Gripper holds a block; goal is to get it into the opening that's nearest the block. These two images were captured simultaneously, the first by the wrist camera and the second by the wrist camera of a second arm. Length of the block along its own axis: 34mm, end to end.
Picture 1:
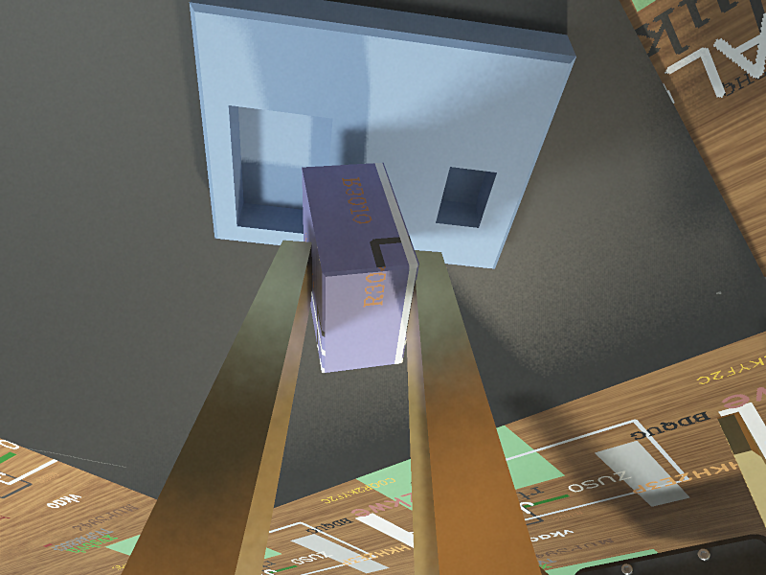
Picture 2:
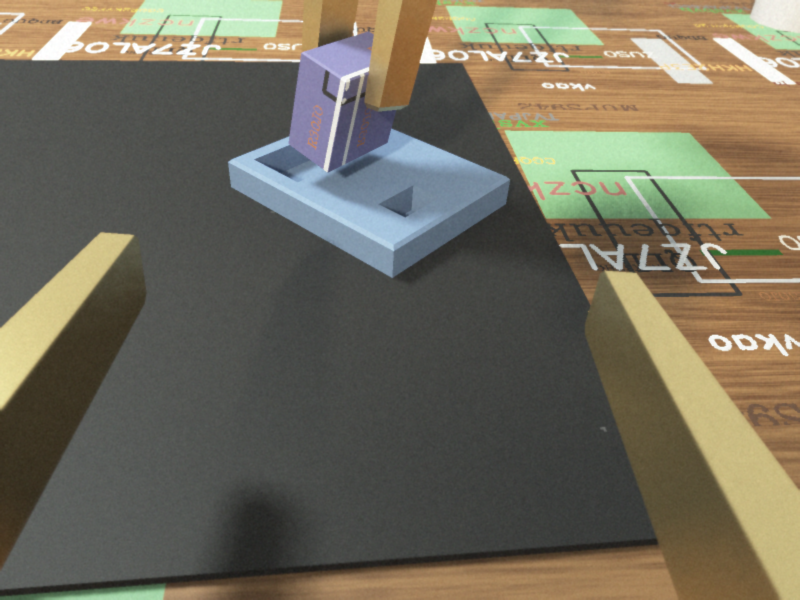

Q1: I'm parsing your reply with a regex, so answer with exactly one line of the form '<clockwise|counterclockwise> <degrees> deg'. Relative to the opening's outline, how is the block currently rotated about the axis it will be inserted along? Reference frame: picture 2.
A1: counterclockwise 3 deg

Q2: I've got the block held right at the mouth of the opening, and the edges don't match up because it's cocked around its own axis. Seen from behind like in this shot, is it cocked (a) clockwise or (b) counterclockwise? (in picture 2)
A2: b

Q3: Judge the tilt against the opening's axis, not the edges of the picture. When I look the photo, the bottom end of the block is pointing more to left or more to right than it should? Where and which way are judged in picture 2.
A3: left

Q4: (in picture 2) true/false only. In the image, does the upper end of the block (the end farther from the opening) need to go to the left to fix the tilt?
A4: true

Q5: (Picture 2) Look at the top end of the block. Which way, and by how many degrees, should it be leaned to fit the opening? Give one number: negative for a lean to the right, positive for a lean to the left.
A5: +10°

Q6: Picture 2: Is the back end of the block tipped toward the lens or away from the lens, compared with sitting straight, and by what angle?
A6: Toward the lens, 9°

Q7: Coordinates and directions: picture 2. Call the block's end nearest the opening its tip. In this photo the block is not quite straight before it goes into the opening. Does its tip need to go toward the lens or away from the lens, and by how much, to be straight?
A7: Toward the lens, 9°

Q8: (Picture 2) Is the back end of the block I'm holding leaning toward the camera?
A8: Yes.

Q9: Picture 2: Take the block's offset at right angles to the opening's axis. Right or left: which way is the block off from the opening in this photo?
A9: It's off to the right.

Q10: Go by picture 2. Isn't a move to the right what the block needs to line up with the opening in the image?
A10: No

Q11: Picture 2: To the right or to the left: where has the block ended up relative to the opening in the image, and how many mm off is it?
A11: To the right, 10 mm

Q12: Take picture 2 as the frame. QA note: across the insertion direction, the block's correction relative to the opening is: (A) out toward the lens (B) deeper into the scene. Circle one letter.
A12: B

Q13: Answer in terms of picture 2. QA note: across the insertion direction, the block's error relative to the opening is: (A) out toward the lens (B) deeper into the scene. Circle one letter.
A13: A

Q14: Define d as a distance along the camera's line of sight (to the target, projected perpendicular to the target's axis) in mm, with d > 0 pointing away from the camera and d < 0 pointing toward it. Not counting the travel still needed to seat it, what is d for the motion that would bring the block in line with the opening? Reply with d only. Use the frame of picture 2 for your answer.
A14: 13
